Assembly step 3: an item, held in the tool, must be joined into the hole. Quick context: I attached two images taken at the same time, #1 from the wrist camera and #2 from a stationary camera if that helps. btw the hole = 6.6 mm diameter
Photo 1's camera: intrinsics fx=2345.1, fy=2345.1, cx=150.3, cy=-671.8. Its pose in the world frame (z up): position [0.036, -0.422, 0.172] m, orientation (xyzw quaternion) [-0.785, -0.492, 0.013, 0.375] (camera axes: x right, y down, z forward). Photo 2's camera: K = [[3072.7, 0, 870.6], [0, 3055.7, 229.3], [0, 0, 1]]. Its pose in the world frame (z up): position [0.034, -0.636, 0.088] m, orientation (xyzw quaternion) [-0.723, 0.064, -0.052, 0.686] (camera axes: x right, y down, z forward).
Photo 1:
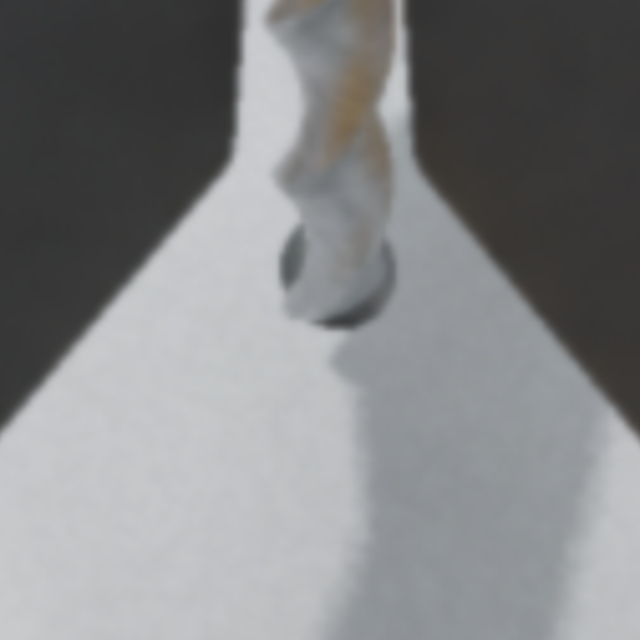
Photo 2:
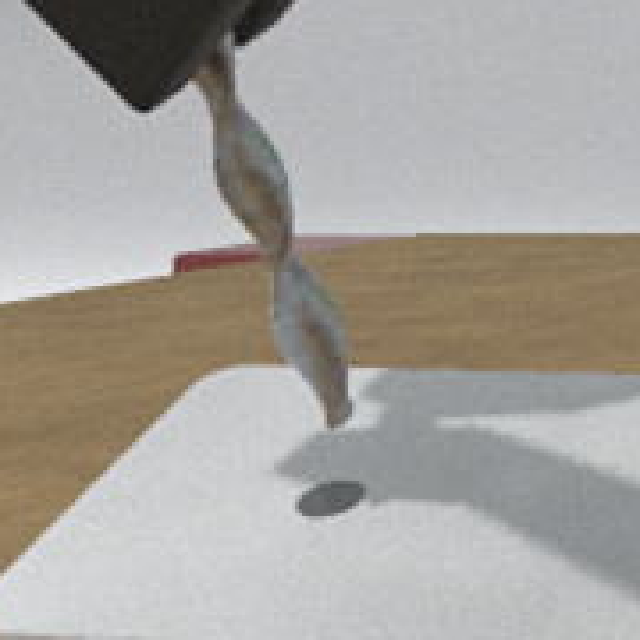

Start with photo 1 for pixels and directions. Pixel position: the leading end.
(333, 287)

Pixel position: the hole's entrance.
(337, 269)

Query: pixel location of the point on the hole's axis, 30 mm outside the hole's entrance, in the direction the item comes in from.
(340, 72)

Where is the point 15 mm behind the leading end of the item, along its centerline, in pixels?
(331, 156)

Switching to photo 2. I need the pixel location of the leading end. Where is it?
(339, 413)

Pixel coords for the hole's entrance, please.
(330, 498)

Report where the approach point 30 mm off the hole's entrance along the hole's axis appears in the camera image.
(254, 209)

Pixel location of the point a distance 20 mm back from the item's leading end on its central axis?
(266, 218)

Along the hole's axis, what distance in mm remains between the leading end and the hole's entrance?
9.6 mm

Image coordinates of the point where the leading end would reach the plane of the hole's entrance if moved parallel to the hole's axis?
(363, 504)

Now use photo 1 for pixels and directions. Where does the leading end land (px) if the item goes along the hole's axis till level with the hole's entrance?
(333, 339)

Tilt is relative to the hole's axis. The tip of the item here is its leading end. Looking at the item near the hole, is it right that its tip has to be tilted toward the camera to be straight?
No

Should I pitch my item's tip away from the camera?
Yes.

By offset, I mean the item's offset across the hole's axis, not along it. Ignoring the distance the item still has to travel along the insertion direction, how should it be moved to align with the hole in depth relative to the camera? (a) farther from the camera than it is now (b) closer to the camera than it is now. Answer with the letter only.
a

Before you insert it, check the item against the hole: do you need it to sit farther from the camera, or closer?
Farther

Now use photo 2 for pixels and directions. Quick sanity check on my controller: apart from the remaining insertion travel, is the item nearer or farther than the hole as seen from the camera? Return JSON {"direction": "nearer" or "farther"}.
{"direction": "nearer"}

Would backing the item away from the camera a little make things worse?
No
